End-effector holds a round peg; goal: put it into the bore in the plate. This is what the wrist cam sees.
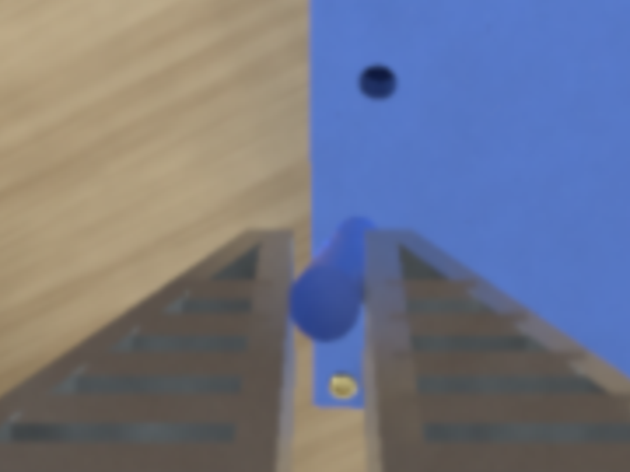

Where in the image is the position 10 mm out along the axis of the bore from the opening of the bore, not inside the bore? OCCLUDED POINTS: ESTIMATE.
(375, 112)
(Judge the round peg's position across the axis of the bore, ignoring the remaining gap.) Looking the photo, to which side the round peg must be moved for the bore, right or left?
Right
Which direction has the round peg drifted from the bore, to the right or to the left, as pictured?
It has drifted to the left.
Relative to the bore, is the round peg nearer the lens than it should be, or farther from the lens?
Nearer
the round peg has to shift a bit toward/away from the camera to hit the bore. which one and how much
away, 1.5 mm
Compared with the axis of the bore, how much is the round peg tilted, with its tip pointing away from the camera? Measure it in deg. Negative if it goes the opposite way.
30
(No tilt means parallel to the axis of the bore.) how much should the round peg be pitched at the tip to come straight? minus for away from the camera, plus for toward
+30°
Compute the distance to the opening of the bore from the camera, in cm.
20.2 cm
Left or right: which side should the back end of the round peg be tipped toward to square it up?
Right
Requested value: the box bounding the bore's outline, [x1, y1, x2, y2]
[358, 64, 397, 100]
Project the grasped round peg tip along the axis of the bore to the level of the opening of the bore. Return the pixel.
(371, 74)
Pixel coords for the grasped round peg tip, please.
(357, 240)
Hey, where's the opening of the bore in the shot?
(378, 82)
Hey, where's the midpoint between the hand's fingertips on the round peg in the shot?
(328, 306)
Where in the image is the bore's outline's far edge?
(376, 100)
